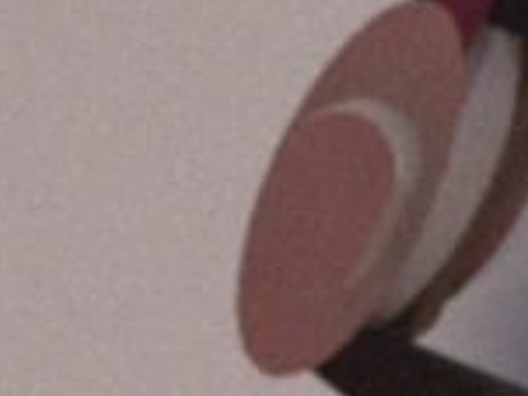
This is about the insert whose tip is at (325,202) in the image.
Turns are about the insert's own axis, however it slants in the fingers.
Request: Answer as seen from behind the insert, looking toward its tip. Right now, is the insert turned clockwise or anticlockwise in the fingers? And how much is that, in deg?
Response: 5 degrees anticlockwise
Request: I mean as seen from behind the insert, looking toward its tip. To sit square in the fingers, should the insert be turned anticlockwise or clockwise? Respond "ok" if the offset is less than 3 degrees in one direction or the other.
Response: Clockwise
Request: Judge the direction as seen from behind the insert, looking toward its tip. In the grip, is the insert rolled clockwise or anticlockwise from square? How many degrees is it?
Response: 5 degrees anticlockwise
